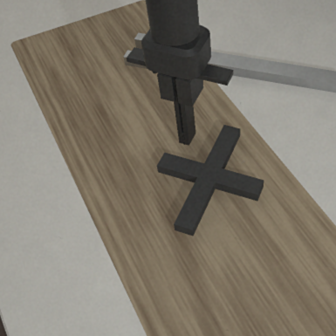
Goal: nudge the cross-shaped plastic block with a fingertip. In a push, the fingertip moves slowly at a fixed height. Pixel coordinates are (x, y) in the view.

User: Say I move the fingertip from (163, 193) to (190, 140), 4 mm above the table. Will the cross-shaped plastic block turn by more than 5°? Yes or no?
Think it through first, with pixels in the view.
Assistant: In the view, it goes mostly up.
The center of mass is at (209, 176).
The push's line passes left of the center of mass.
Pushing up, left of the center of mass, turns it clockwise.
Answer: Yes
